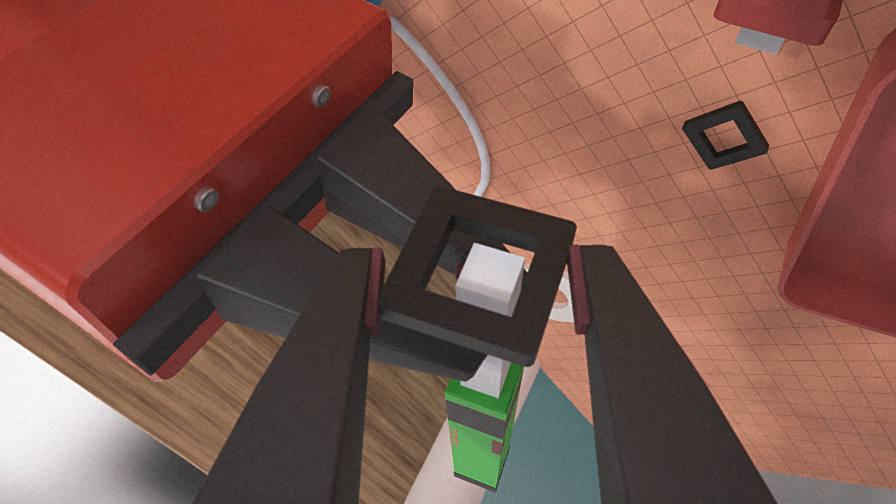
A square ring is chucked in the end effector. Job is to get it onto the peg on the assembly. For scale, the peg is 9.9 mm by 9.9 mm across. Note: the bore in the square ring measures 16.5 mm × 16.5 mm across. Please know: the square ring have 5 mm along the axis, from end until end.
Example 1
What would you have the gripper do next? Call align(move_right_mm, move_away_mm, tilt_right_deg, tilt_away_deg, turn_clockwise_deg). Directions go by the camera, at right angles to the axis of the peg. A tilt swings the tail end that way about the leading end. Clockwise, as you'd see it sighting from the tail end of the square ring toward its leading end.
align(1.9, 1.4, 1, 0, 0)
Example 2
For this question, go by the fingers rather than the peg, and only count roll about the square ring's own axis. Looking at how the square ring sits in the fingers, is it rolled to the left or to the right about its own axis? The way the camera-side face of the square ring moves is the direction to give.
Left
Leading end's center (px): (479, 277)
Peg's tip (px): (490, 271)
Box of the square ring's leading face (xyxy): [377, 200, 574, 370]
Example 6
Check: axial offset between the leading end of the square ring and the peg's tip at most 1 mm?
Yes
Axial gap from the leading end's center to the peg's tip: 0.3 mm
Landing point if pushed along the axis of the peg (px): (479, 277)
